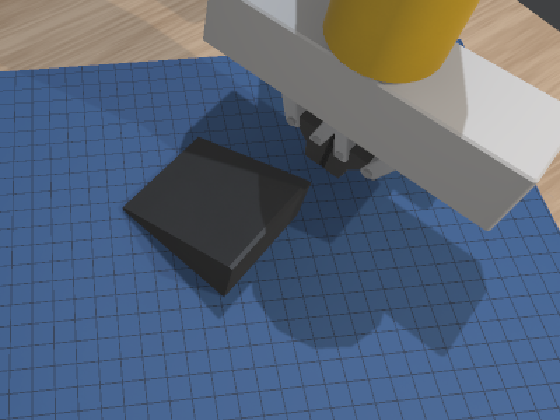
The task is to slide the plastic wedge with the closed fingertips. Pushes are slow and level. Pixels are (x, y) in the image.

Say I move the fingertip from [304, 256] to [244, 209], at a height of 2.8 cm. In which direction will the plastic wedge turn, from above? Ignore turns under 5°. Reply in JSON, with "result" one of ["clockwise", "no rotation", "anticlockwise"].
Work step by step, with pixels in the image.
In the image, it goes mostly left.
The center of mass is at [226, 213]. Projected to the push's height, it's at [230, 196].
The push's line passes through the center of mass.
Pushing left, through the center of mass, slides it with almost no turn.
Answer: {"result": "no rotation"}
